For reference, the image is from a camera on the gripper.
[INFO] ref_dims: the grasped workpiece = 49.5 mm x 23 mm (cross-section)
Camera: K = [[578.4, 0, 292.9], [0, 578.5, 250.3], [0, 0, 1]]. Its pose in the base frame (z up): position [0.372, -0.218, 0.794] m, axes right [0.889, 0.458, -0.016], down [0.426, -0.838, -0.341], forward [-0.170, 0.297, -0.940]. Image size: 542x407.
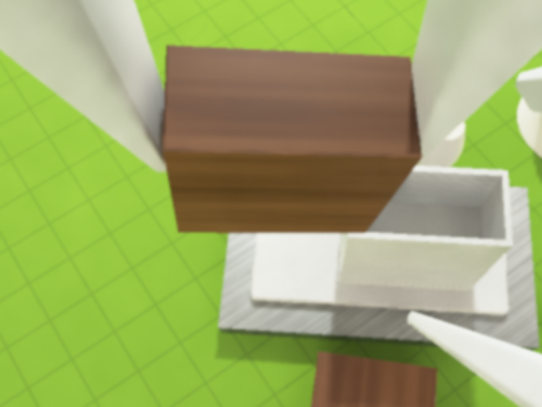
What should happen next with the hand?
Swing the grasped workpiece's back end 8.6 degrees to the left, pivoting on its bottom. Roll it 6.3 degrees clockwise, as seen from its back end. Move the grasped workpiece 46.7 mm to the right and 26.3 mm further from the camera. Then push it straight in.
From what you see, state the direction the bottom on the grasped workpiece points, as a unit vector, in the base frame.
[-0.15, -0.03, -0.99]
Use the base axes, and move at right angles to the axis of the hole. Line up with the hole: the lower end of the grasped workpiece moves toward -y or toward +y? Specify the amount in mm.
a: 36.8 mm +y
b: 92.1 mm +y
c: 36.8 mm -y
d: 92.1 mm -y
a
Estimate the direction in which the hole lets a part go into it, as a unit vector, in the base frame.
[0.00, 0.00, -1.00]
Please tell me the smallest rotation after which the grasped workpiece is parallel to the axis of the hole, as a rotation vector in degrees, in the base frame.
[2, -8, 0]
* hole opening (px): [429, 203]
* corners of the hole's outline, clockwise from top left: [355, 167], [502, 175], [506, 240], [353, 231]
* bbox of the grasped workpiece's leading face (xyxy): [179, 154, 362, 232]
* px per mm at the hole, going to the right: 3.0
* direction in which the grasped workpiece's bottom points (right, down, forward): [-0.13, 0.30, 0.95]
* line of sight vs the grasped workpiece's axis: 23.6 degrees
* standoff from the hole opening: 39.2 mm
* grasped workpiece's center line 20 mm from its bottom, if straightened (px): [267, 157]
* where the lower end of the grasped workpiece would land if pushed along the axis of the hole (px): [278, 244]
